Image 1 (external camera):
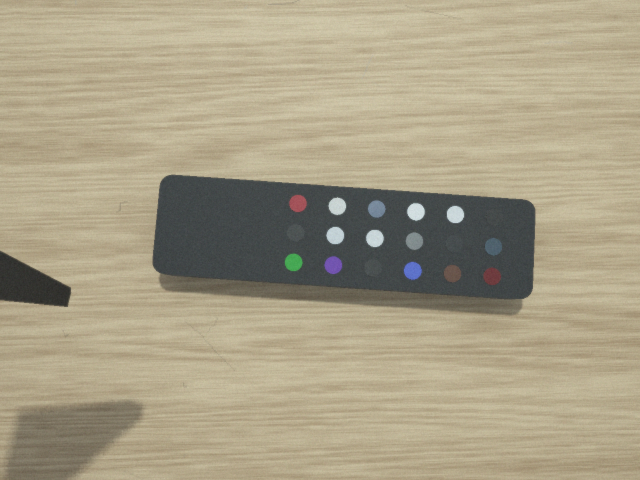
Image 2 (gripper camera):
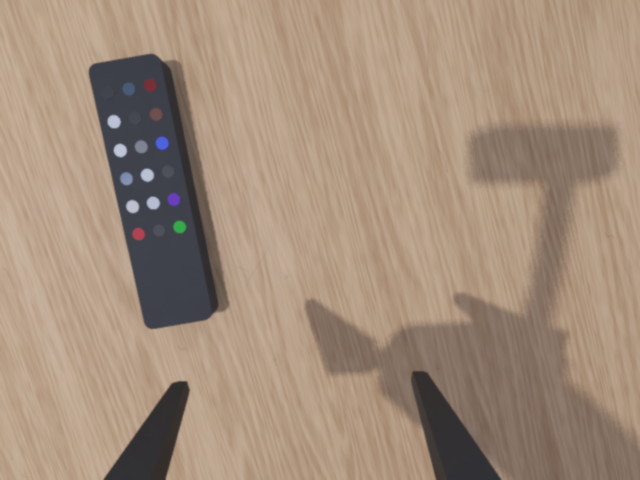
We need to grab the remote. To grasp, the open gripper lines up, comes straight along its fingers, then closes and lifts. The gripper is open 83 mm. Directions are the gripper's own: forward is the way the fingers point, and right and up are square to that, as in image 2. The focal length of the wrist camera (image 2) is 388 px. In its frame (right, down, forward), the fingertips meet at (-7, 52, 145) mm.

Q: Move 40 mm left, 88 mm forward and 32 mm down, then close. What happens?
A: A finger hits the remote on the way in.

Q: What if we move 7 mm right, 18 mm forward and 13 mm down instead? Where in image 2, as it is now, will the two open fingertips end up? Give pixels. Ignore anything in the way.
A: (222, 369) and (415, 361)

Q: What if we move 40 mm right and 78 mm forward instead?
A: (300, 263) and (451, 257)
